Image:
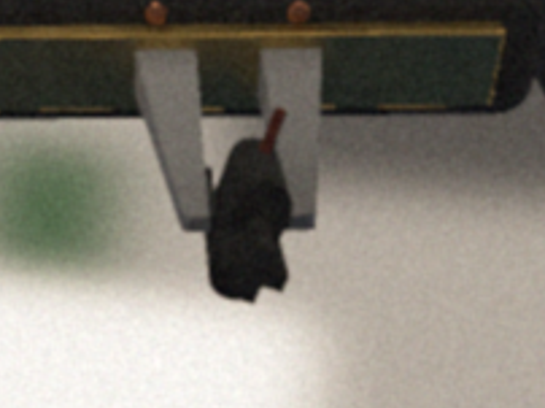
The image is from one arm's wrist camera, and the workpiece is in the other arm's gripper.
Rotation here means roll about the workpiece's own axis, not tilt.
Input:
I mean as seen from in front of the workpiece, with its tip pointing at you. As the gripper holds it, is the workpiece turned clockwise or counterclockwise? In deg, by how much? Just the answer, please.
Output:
clockwise, 19°
